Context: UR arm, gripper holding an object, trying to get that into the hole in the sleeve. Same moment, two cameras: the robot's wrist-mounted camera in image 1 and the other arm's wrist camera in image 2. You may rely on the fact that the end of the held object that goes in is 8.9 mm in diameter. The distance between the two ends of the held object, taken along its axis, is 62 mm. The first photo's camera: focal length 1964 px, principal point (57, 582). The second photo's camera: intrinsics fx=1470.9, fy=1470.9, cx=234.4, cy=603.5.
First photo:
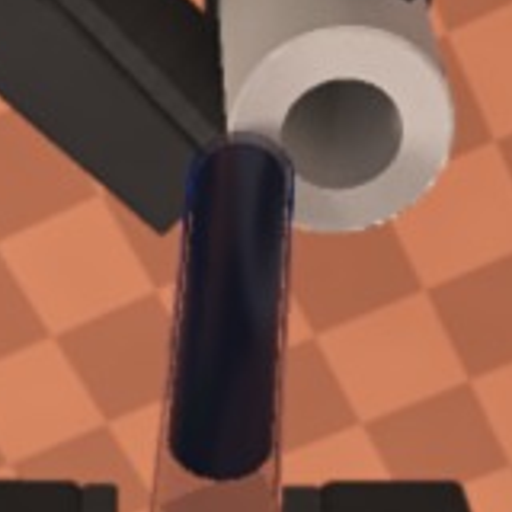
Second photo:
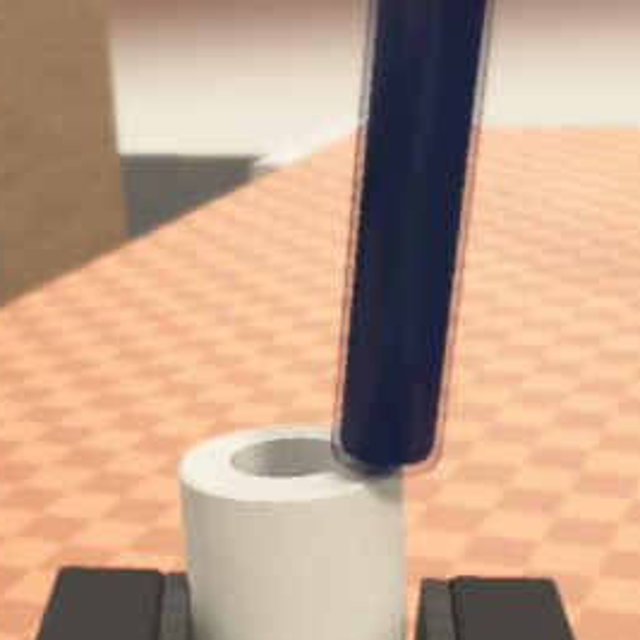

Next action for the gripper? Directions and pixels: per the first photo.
Tilt the object's rear end 5° right and 5° closer to the camera, pivoting on its tip. Move the object 8.5 mm right and 1.7 mm closer to the camera. Then slide it straight in.
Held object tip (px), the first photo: (242, 172)
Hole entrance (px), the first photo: (341, 135)
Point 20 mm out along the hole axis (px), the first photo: (361, 257)
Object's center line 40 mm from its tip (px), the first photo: (215, 492)
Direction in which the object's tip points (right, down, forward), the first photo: [0.11, -0.70, 0.70]
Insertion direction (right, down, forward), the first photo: [0.04, -0.63, 0.77]
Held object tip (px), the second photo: (384, 461)
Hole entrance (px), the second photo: (289, 457)
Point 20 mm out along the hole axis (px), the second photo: (276, 211)
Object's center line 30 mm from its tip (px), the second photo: (425, 62)
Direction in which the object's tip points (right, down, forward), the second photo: [-0.06, 0.91, 0.41]
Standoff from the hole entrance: 0.6 mm
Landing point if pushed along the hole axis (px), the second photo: (384, 468)
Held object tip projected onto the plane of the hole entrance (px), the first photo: (241, 168)
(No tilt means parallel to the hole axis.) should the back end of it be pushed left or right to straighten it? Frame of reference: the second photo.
left
